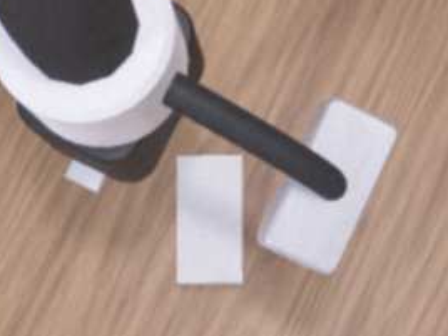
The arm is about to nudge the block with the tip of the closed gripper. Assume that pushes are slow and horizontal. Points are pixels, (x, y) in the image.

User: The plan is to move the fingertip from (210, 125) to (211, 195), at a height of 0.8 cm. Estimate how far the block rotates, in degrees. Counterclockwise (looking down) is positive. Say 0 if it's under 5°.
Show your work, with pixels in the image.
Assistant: In the image, it goes mostly down.
The center of mass is at (210, 221).
The push's line passes through the center of mass.
Pushing down, through the center of mass, slides it with almost no turn.
Answer: 0
